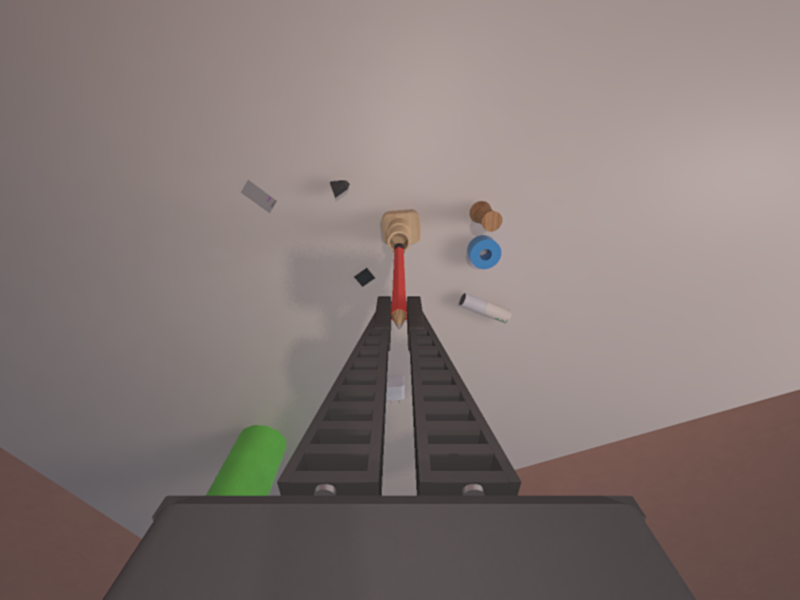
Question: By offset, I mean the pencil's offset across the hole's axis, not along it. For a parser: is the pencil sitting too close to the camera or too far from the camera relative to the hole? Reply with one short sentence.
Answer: It is too far from the camera.
